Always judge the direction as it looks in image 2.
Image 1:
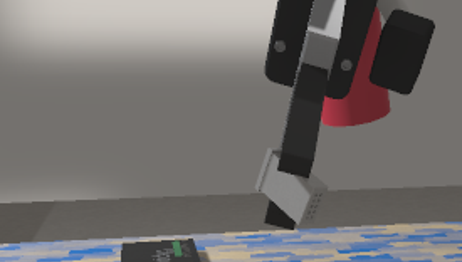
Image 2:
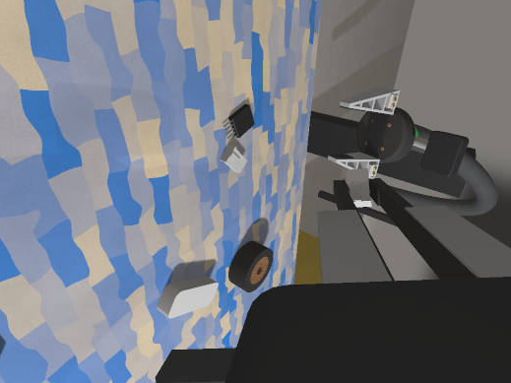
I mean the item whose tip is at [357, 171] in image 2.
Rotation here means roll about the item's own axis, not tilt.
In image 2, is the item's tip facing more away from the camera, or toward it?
Away

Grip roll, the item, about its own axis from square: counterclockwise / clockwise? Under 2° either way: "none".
Counterclockwise

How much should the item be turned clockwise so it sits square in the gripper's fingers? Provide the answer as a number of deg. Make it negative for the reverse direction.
13
